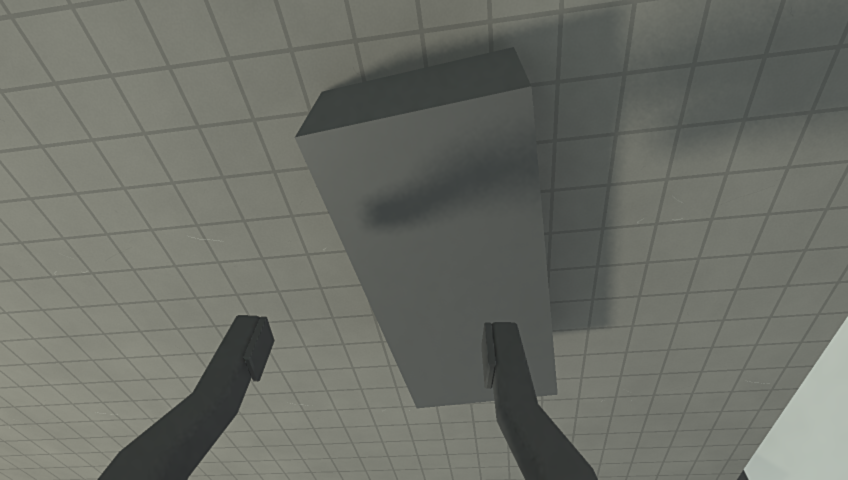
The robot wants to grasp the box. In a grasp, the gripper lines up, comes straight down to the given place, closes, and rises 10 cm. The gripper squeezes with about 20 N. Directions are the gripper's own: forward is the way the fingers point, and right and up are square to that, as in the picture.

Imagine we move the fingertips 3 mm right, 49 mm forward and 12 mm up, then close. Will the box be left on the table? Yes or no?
Yes

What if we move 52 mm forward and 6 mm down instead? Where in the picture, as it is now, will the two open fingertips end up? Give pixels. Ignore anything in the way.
[313, 238] and [472, 242]

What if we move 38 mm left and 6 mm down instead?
[155, 336] and [358, 342]

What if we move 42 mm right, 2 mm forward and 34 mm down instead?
[408, 389] and [591, 395]

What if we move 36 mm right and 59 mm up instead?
[374, 158] and [670, 163]
